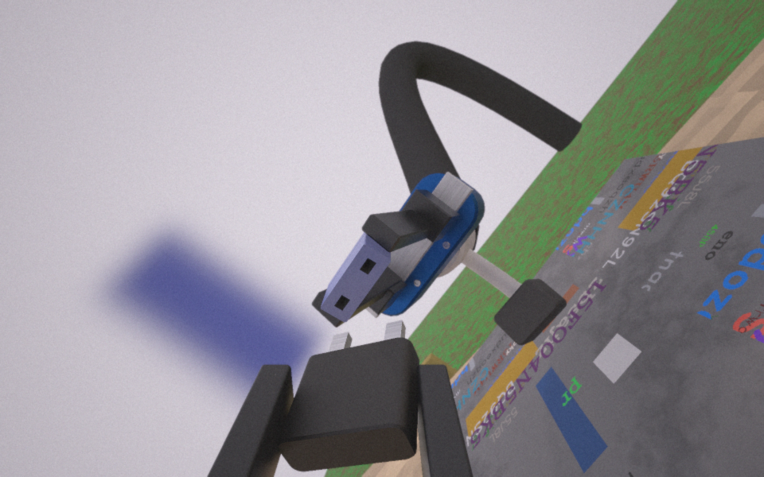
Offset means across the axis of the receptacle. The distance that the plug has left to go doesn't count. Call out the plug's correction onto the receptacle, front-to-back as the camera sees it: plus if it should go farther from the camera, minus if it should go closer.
-4.0 mm
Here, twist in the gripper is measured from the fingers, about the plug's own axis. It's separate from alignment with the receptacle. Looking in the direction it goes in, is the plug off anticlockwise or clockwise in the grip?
anticlockwise
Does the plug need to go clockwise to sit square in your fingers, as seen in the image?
Yes
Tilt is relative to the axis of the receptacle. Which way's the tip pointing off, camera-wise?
Toward the camera.
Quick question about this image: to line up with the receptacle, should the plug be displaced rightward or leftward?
It should be displaced leftward.
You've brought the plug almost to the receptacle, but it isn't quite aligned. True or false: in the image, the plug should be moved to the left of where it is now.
True
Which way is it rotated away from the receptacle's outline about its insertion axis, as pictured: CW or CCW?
CW
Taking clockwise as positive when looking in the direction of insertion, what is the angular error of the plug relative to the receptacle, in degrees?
37°
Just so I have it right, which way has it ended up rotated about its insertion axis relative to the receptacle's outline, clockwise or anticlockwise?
Clockwise
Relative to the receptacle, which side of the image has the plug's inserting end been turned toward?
Right
